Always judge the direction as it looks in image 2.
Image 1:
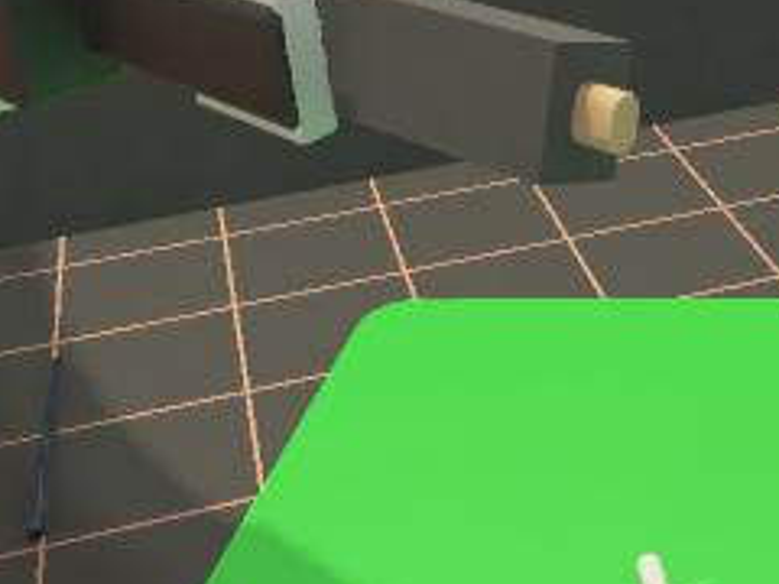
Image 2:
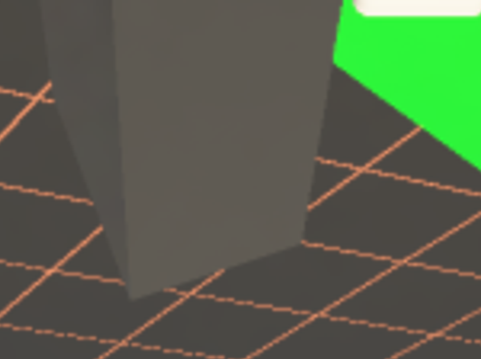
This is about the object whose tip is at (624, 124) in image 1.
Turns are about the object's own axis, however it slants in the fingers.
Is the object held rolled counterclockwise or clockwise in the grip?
counterclockwise

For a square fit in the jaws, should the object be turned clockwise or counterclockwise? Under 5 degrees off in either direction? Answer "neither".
clockwise
